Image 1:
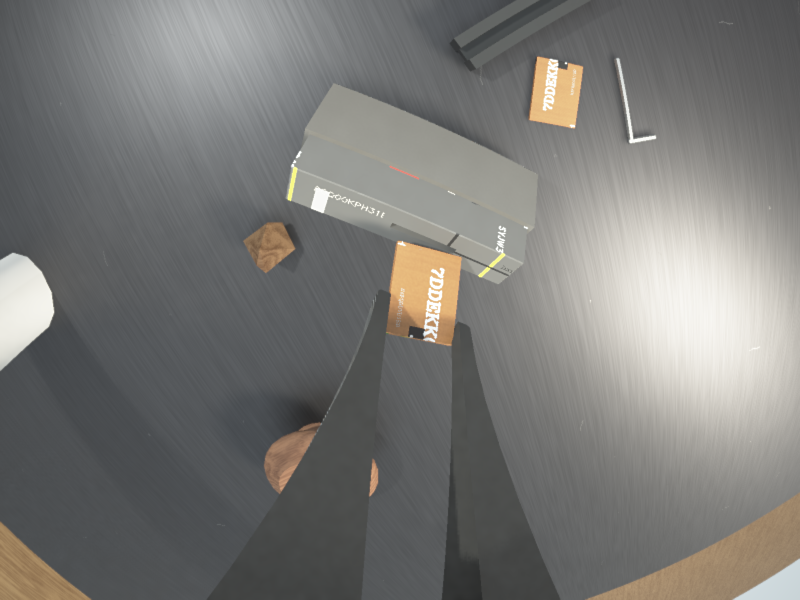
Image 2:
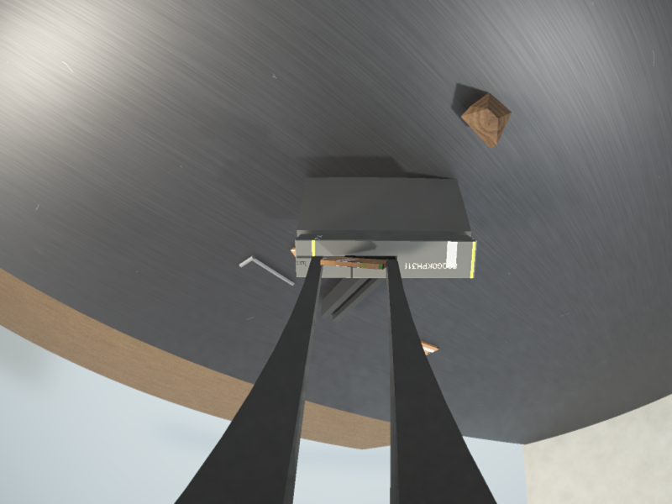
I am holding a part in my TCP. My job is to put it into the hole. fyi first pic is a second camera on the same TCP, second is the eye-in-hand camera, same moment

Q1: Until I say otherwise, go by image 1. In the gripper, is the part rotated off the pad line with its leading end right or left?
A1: left
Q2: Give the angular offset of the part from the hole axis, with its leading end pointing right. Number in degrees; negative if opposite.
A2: -7
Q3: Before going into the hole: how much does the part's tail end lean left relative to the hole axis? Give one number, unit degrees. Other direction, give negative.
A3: -7
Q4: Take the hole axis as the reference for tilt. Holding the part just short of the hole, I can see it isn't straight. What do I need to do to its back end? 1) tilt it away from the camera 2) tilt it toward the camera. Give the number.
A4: 2
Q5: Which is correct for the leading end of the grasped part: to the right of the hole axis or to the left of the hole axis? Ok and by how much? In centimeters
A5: 0.31 cm right
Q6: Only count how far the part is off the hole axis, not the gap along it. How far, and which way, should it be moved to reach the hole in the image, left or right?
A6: 3.1 mm left
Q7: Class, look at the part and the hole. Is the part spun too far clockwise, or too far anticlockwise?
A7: clockwise
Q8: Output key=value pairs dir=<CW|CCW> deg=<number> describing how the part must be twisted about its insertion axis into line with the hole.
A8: dir=CCW deg=2
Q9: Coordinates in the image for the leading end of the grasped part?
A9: (429, 249)
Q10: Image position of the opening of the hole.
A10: (423, 238)
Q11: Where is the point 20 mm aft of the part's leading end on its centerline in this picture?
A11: (422, 304)
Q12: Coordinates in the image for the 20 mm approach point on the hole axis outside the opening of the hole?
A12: (410, 285)
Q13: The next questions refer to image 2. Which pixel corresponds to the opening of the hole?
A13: (371, 258)
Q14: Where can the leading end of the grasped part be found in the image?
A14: (364, 260)
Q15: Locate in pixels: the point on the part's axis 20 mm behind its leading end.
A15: (356, 262)
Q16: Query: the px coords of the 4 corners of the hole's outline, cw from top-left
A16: (344, 255), (397, 255), (397, 261), (344, 261)
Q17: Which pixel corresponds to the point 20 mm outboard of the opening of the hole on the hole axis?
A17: (372, 269)
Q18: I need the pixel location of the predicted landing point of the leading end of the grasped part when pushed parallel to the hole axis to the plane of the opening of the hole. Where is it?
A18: (364, 258)
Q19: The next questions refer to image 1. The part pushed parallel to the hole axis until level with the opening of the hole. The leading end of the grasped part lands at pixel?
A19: (431, 241)
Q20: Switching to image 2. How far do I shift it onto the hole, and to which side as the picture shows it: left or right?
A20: 3.2 mm to the right
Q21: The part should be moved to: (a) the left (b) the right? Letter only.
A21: b
